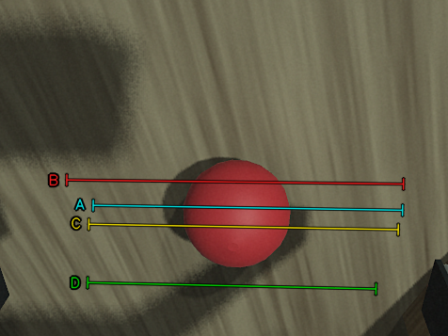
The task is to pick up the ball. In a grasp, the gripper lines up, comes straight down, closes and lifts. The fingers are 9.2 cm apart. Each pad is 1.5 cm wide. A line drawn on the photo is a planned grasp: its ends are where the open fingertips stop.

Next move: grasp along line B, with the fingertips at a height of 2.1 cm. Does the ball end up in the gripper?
No
